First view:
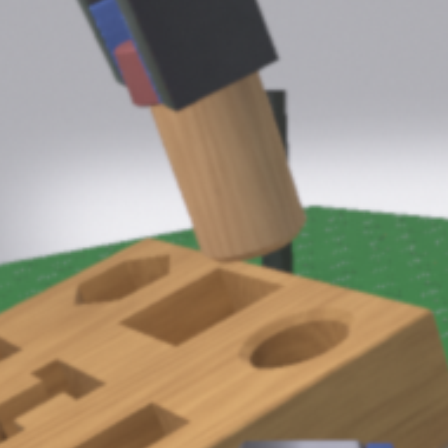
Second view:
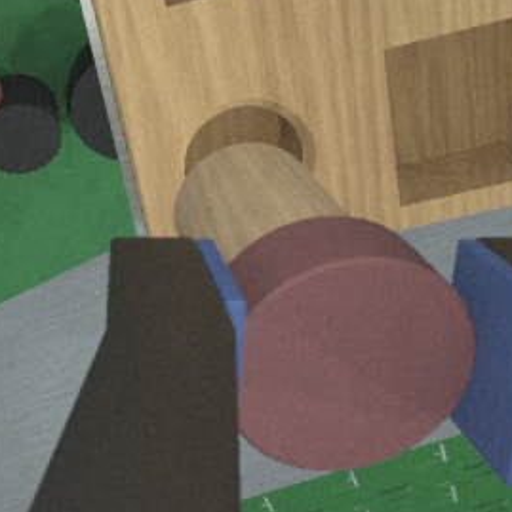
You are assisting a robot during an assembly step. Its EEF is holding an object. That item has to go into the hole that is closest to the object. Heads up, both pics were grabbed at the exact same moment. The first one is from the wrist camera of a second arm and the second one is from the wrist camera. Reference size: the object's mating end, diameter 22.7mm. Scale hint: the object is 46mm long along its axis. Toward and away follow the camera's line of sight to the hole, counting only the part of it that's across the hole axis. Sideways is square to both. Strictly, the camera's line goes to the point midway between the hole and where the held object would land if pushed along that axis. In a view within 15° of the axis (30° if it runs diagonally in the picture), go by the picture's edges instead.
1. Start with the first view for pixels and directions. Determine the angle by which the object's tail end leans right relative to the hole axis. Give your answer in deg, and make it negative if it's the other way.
0.0
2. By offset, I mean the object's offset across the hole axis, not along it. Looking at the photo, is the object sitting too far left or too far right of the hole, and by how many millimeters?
Too far left, 1.6 mm
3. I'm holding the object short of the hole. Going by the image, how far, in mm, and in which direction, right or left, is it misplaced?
1.6 mm, left
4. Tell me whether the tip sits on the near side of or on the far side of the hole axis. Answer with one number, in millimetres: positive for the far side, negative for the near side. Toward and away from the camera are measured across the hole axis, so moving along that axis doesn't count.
-7.5
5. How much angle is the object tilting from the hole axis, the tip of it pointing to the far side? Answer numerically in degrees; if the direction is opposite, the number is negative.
-2.6
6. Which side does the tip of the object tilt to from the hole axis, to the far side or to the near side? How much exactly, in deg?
2.6 degrees to the near side
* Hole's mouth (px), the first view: [296, 337]
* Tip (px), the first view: [256, 243]
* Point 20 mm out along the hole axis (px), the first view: [269, 256]
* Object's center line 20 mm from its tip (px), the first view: [225, 152]
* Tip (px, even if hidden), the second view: [240, 203]
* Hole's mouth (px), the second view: [245, 166]
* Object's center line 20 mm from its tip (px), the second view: [278, 261]
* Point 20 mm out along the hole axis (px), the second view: [272, 207]
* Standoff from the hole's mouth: 26.2 mm
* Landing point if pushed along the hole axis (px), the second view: [211, 150]
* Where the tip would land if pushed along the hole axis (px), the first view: [294, 352]
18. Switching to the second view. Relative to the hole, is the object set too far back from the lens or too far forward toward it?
Too far forward toward the lens, 6.5 mm.
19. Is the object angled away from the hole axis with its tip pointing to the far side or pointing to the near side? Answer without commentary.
Near side
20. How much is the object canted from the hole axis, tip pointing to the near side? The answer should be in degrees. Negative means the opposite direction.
+1.9
